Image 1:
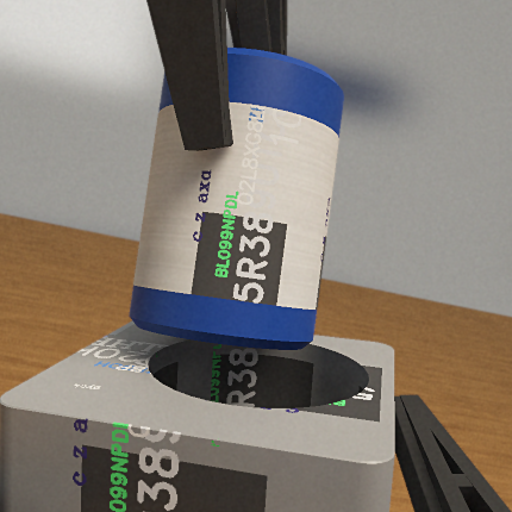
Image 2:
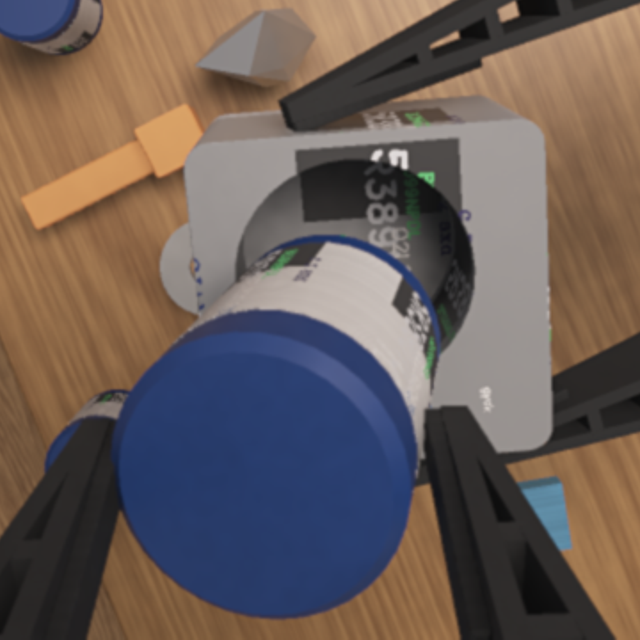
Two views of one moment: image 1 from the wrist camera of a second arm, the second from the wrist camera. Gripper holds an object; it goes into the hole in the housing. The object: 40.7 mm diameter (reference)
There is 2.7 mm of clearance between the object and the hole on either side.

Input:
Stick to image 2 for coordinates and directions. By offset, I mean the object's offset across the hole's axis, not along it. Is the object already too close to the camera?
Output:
No

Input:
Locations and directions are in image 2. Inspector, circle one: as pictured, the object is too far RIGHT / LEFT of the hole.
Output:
Left

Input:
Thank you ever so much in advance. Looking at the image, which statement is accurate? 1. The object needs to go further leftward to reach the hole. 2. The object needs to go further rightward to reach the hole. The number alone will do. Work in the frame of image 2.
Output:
2

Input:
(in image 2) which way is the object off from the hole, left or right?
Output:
left

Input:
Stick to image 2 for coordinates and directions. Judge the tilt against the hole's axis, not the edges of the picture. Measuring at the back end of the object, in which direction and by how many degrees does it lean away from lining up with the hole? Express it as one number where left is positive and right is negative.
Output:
+12°

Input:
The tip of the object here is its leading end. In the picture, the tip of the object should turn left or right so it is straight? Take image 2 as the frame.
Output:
left

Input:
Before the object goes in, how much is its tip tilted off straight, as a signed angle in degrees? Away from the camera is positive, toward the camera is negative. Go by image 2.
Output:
+2°

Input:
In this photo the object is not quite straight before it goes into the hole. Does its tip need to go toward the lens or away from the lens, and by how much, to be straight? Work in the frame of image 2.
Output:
Toward the lens, 2°
